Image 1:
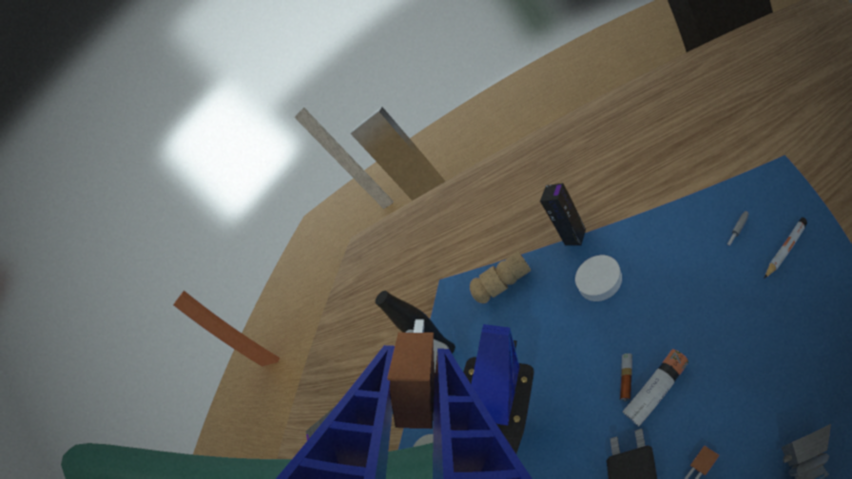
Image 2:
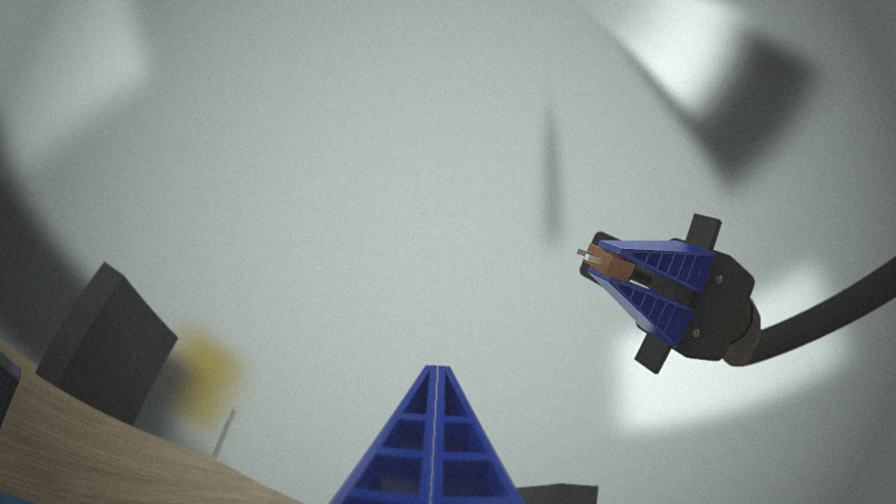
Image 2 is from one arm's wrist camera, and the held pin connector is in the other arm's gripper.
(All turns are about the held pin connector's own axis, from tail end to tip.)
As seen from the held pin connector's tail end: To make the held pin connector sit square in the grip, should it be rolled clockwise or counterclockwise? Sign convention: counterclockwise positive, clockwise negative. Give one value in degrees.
-6

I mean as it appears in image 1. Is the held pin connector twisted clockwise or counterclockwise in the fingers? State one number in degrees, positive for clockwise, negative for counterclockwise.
-6

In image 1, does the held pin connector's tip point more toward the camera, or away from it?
away
